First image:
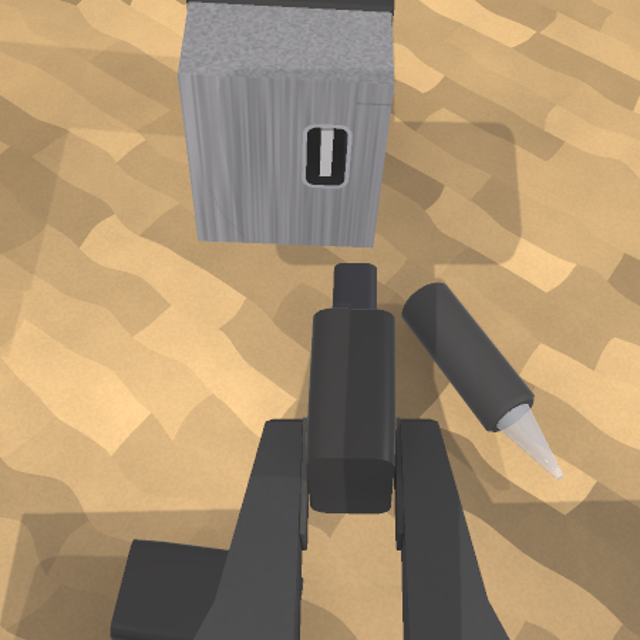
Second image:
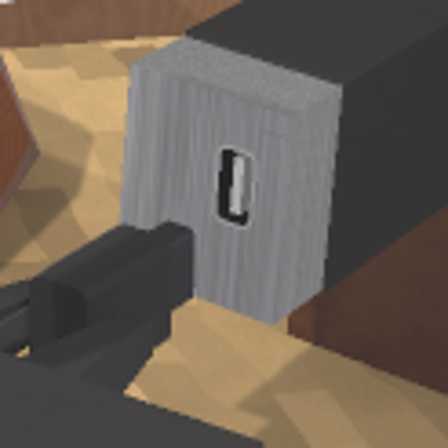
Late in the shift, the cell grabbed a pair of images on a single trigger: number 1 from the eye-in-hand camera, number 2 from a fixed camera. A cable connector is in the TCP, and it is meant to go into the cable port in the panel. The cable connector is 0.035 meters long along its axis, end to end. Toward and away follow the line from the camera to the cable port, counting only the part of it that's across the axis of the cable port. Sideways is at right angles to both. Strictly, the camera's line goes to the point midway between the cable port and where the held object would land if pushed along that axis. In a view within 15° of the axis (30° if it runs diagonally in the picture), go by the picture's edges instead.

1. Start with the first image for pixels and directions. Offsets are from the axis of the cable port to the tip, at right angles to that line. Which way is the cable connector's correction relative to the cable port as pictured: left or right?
Left

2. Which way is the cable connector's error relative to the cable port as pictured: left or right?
Right

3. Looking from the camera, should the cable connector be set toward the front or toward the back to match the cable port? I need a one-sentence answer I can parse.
It should be set toward the front.

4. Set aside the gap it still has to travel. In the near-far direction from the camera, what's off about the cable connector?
It's too far from the camera.

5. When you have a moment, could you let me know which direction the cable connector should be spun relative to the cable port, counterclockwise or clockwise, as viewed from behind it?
Clockwise

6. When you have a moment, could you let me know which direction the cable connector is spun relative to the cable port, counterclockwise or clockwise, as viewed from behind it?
Counterclockwise

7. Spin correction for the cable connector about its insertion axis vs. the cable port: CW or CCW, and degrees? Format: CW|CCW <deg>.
CW 4
